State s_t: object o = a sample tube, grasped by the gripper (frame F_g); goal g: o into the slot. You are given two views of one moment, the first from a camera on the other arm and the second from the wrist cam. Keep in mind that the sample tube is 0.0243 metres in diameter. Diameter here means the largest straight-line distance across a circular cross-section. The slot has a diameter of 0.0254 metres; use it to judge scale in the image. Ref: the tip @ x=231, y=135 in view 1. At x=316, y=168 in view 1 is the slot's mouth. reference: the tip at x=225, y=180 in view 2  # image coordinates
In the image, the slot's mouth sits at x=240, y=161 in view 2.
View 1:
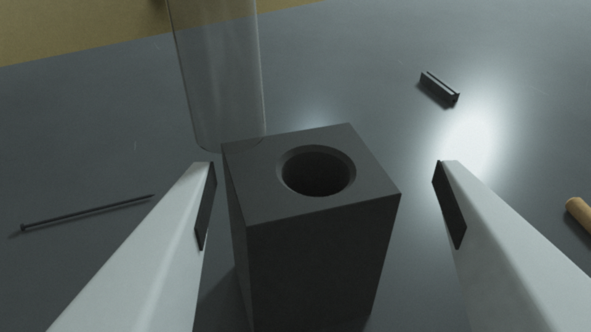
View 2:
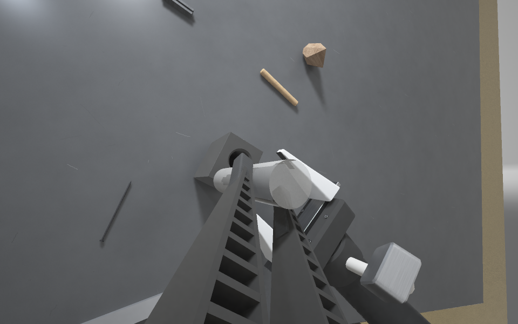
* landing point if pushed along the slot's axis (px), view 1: x=233, y=165
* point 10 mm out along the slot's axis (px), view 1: x=317, y=147
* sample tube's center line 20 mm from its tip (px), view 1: x=223, y=82
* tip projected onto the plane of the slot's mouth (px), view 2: x=221, y=180

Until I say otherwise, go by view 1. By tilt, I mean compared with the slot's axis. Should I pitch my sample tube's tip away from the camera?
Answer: Yes.

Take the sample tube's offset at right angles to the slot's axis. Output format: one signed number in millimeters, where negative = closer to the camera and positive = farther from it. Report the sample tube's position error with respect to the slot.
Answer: 2.7

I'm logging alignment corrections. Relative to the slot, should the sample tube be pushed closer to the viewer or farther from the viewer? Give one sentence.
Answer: It should be pushed closer to the viewer.
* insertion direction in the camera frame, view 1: [-0.02, 0.77, 0.64]
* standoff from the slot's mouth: 13.5 mm
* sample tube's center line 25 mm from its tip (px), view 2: x=233, y=181
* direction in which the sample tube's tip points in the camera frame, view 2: [-0.41, 0.07, 0.91]
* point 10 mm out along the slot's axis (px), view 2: x=244, y=160

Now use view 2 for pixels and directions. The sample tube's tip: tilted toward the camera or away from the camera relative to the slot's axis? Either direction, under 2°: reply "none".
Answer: away
